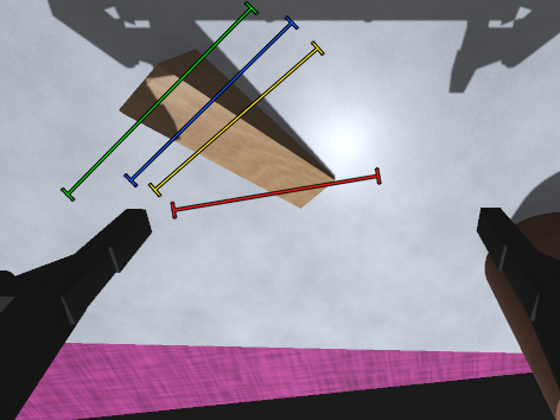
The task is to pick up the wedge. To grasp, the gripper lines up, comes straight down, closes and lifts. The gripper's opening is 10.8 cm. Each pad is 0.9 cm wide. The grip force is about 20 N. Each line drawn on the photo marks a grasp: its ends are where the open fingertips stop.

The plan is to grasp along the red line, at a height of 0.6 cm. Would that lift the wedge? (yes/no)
no
